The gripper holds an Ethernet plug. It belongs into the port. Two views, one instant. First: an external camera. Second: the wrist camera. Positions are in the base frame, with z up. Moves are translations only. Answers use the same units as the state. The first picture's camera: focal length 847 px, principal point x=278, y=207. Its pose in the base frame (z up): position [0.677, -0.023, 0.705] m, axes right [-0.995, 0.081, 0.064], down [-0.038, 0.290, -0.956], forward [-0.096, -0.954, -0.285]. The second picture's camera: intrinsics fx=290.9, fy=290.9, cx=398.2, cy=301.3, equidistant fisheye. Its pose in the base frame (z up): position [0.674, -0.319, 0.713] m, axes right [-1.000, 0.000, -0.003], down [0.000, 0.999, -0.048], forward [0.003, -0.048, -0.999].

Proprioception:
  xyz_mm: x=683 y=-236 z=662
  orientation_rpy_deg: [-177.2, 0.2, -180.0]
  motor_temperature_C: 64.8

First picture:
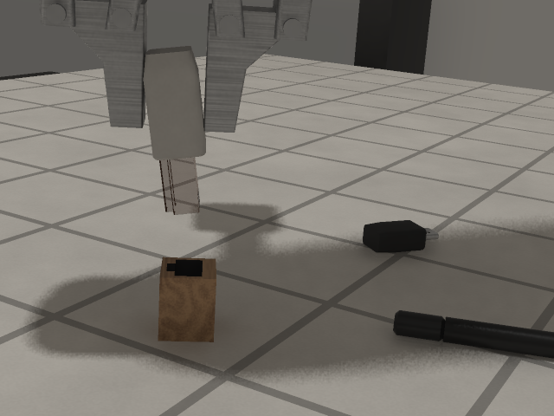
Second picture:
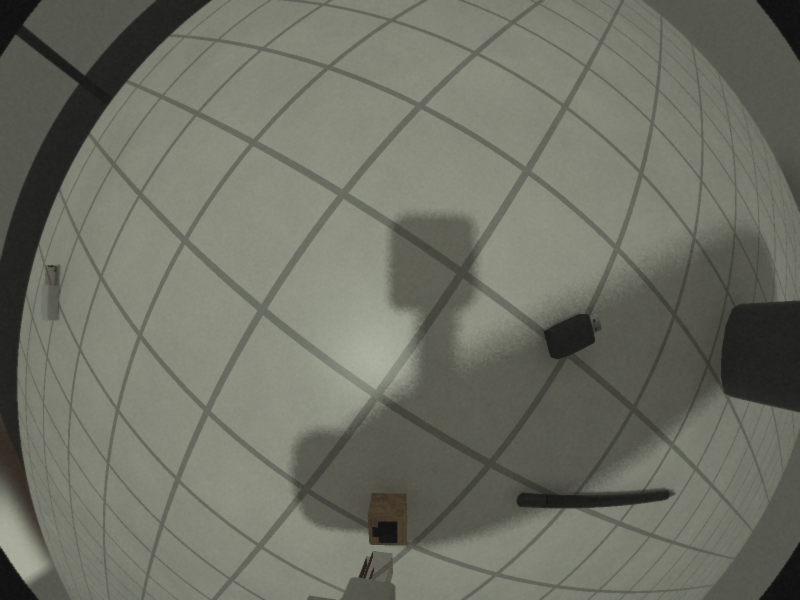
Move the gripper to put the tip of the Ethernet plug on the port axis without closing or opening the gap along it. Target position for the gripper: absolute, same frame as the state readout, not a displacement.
x=682 y=-236 z=662
